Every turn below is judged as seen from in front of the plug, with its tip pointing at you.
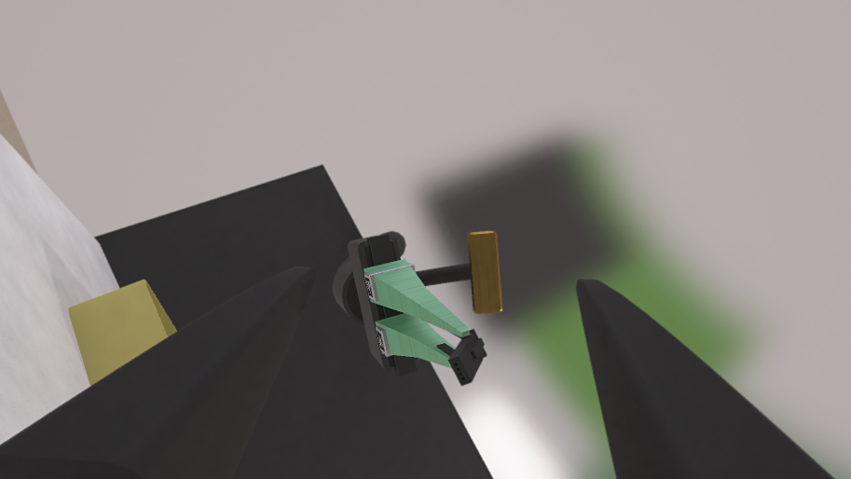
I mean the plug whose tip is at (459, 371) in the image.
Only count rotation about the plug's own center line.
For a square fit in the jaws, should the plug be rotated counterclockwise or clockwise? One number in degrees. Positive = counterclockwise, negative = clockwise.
-16.1
